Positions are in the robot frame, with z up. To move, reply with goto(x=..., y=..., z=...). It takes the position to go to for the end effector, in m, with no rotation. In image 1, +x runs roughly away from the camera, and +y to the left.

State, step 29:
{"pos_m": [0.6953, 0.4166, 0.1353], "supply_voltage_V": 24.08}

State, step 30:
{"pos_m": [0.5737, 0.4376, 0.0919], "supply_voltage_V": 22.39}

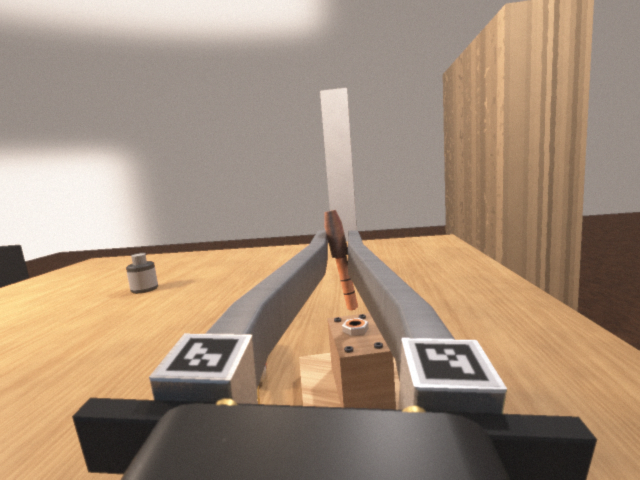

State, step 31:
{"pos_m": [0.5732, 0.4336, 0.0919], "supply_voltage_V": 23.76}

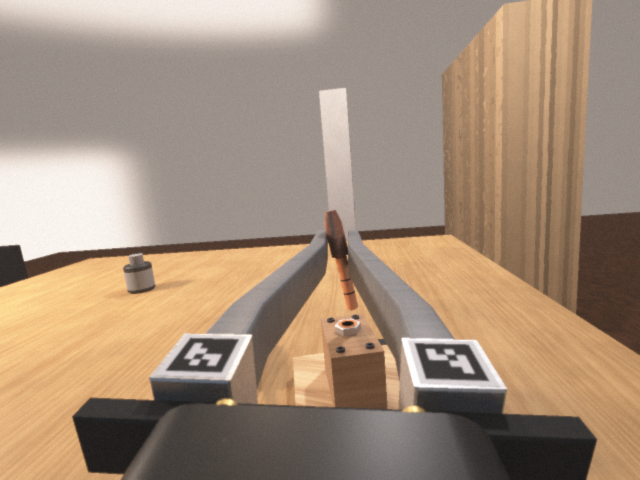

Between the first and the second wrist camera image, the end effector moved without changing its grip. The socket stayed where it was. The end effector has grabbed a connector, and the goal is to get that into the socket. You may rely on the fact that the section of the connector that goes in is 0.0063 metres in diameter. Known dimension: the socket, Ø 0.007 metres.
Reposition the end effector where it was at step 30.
goto(x=0.5737, y=0.4376, z=0.0919)
